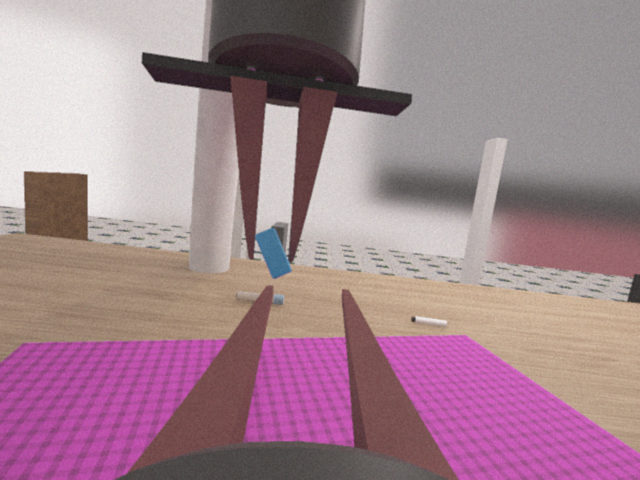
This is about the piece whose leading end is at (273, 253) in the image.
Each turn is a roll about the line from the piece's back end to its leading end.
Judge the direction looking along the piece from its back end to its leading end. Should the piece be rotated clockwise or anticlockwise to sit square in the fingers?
anticlockwise
